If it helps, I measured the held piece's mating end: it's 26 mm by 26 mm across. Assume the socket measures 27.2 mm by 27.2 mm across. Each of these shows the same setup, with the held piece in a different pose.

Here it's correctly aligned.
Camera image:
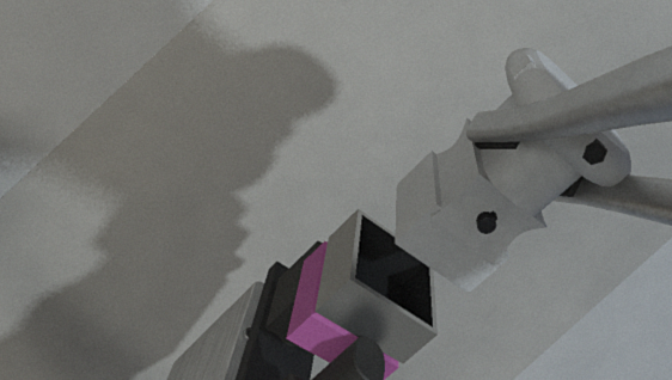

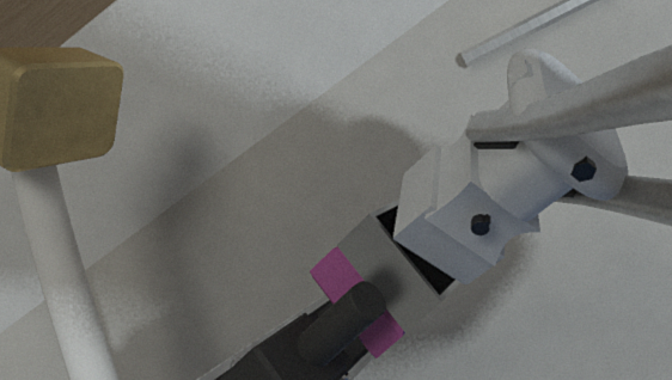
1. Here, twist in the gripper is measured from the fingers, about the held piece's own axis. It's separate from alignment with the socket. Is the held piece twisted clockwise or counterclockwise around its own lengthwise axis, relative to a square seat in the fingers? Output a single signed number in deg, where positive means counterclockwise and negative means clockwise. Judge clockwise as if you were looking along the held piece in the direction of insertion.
0
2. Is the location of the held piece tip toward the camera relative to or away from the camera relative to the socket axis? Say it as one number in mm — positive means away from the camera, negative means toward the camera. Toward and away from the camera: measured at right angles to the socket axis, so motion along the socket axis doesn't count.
-1.4
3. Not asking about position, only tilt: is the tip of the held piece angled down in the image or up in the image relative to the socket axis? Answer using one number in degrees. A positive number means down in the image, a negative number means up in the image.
-3

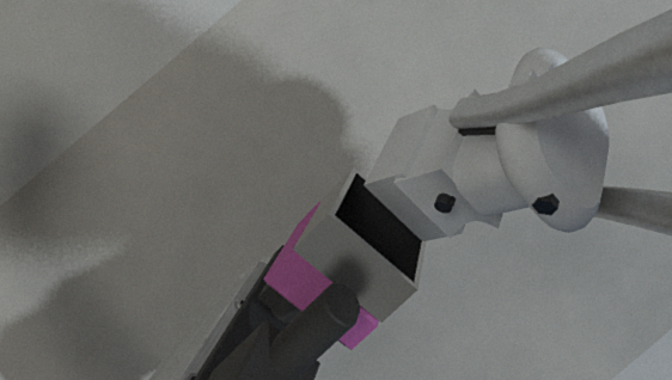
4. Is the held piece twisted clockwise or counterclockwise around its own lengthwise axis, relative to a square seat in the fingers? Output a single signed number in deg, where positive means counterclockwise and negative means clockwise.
-3
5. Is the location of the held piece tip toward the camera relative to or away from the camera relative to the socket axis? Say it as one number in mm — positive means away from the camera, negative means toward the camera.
13.1
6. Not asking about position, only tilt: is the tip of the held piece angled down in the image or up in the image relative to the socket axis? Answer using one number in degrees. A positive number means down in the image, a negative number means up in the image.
-20

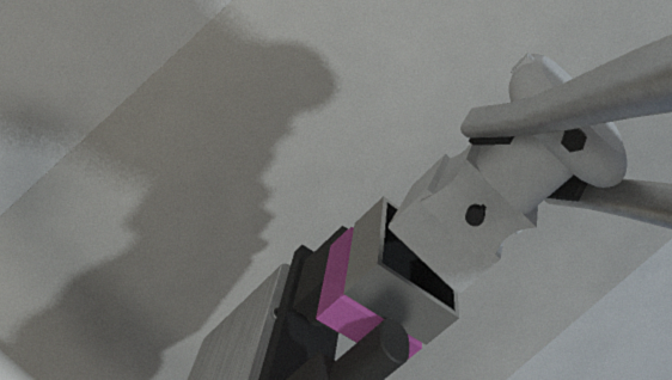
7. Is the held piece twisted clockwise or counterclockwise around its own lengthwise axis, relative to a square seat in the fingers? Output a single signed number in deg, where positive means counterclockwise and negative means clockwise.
-17
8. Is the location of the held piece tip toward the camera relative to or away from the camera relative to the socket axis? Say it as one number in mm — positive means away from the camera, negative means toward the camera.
-6.6
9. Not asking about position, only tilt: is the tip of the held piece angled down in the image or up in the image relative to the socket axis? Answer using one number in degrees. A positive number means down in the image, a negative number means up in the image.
1

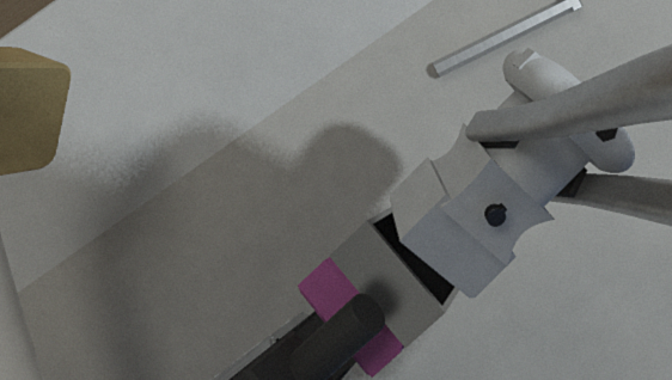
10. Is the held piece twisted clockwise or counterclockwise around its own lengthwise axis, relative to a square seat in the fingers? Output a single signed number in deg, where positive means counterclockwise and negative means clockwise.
-1
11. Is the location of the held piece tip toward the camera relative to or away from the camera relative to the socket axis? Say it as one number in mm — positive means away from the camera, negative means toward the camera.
-6.2
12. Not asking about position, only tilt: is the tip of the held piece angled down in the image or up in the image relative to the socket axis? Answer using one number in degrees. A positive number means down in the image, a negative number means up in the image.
3

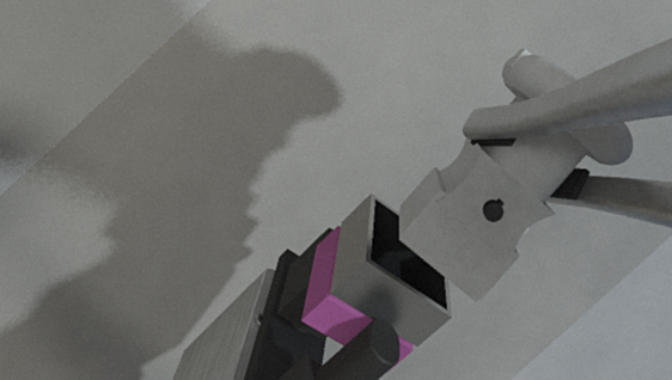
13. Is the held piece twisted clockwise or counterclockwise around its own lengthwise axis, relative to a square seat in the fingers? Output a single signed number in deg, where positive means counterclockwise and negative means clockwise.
-12
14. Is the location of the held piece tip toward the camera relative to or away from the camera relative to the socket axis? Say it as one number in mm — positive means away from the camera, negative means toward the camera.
-8.6
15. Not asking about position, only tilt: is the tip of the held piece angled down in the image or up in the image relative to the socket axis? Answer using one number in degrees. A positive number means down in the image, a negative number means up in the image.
6

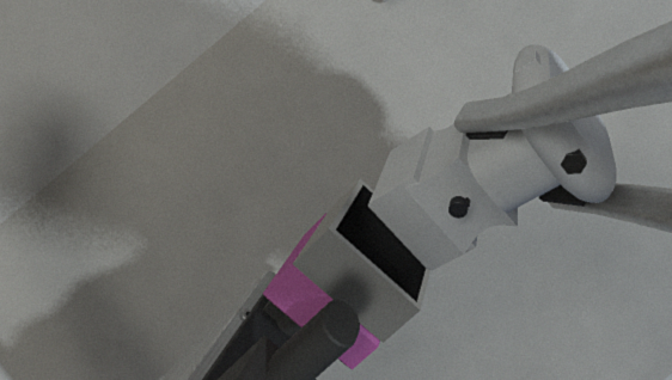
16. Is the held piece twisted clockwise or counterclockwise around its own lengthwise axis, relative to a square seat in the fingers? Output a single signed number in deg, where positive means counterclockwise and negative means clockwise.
-7
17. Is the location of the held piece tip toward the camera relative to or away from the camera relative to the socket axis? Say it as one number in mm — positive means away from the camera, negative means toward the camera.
10.4
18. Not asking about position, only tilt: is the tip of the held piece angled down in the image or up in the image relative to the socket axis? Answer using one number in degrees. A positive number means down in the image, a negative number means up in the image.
-12
